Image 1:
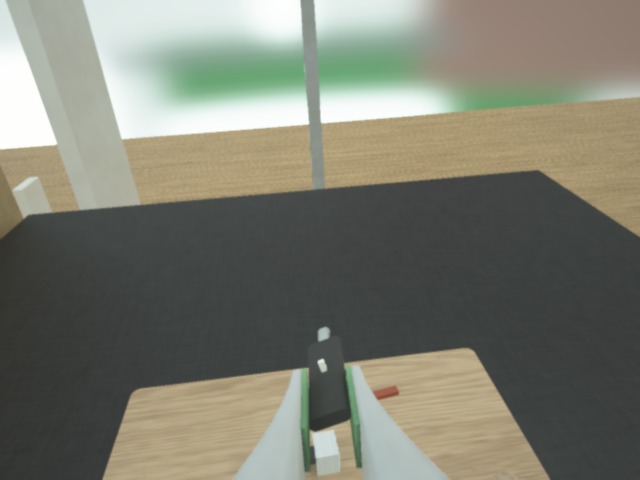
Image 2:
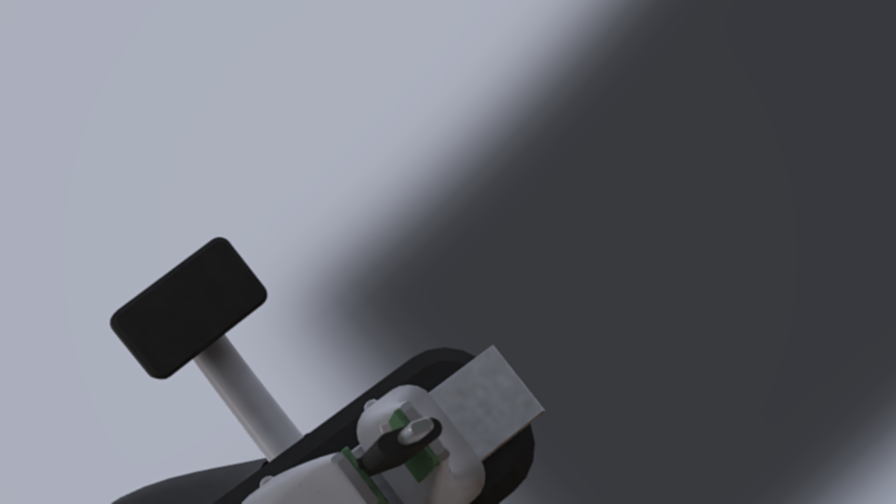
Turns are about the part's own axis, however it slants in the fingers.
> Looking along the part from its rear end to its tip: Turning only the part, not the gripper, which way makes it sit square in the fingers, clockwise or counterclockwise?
clockwise
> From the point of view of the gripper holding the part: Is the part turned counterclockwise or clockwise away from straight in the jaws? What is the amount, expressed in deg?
17° counterclockwise
